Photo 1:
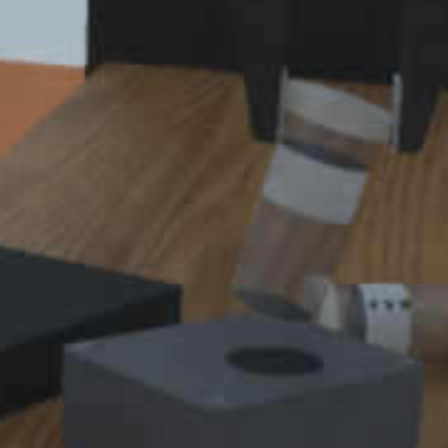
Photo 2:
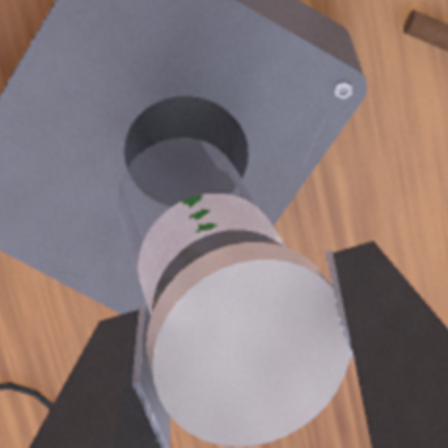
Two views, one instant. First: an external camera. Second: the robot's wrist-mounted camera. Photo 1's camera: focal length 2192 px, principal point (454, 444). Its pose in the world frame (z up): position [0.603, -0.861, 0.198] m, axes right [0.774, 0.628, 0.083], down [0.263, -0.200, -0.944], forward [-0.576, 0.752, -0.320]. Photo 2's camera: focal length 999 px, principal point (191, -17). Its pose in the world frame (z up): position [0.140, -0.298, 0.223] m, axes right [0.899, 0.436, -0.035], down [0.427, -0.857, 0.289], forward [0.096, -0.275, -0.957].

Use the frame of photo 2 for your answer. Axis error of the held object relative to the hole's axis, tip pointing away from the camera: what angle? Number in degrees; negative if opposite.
6

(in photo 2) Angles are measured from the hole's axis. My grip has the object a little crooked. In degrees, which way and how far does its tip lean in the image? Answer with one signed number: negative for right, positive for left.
13°
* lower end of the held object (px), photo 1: (273, 305)
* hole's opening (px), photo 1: (275, 361)
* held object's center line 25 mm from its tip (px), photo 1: (299, 226)
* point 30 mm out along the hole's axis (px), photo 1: (280, 263)
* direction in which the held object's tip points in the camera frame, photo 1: [-0.33, 0.90, 0.27]
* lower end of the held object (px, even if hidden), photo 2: (178, 194)
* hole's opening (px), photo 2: (186, 153)
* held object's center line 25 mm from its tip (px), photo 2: (202, 245)
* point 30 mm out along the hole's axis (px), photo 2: (180, 218)
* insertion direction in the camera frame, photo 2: [0.04, -0.29, 0.96]
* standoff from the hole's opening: 17.5 mm
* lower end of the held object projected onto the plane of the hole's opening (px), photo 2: (181, 158)
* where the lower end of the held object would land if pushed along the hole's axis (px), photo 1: (270, 361)

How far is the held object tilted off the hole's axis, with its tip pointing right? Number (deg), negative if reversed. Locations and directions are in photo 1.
-15

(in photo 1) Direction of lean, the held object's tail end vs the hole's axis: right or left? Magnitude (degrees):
15° right

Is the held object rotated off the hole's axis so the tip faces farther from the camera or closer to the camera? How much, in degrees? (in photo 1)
1° closer
